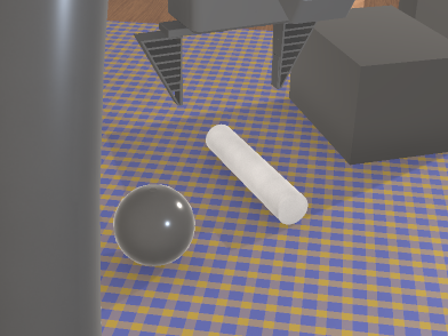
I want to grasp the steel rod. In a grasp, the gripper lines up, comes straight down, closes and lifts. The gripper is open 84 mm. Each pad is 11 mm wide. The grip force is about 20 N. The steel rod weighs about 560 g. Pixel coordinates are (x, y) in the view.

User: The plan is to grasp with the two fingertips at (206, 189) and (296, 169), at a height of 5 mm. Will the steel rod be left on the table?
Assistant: No
